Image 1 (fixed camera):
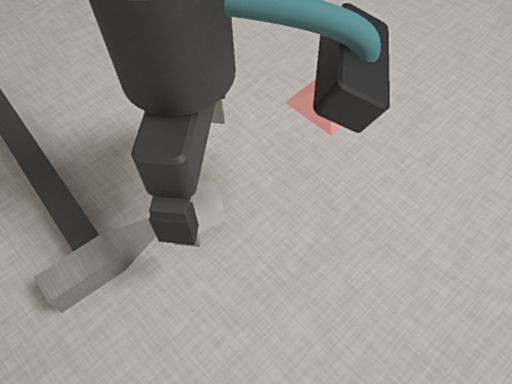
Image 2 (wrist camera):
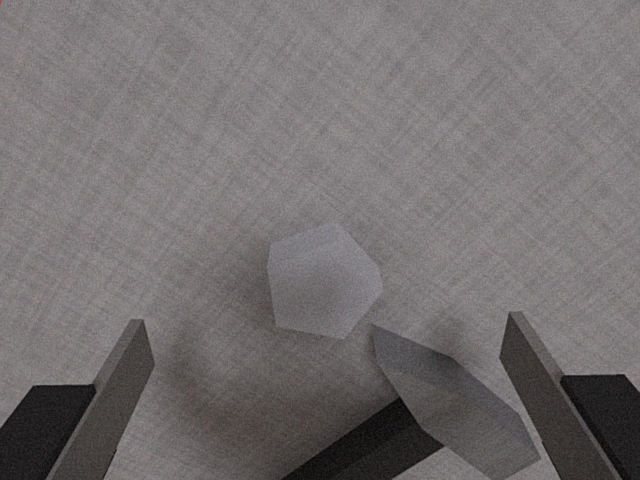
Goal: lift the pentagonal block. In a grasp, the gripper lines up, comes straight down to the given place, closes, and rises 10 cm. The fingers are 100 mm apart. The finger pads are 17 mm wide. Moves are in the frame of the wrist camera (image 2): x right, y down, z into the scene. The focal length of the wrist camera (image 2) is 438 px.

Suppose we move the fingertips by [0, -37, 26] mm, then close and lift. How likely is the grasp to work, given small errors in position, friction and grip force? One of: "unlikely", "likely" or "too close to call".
unlikely

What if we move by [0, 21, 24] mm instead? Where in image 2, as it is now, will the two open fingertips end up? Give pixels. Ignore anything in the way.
[178, 386] and [472, 381]

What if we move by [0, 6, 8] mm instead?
[160, 353] and [491, 347]

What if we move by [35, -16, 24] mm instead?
[279, 277] and [575, 270]
